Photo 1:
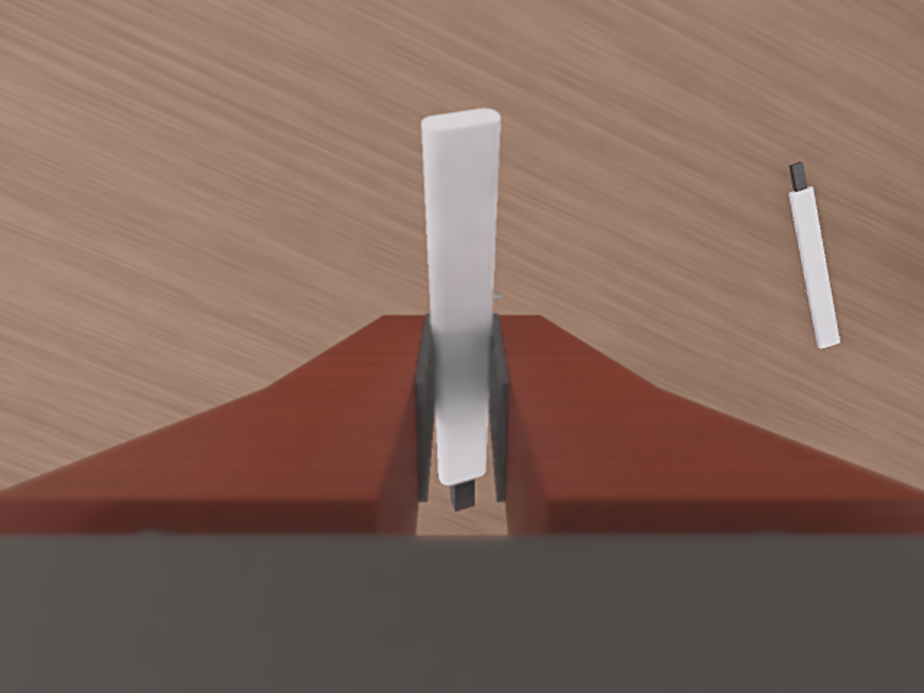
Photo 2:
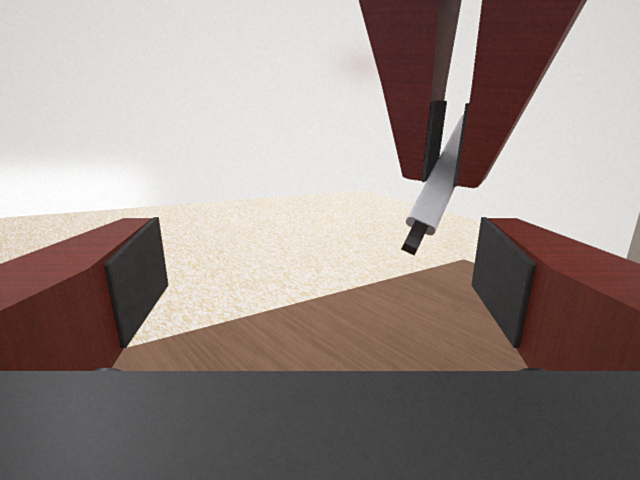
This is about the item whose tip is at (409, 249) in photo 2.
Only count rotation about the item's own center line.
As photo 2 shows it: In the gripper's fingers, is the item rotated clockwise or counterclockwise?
clockwise
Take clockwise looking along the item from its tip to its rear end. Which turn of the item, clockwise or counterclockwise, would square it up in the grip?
counterclockwise
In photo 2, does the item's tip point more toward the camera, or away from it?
toward
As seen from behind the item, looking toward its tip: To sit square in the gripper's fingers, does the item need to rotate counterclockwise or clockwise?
clockwise
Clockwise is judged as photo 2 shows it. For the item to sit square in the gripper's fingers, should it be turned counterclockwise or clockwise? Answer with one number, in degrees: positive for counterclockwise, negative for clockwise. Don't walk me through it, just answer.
18.9
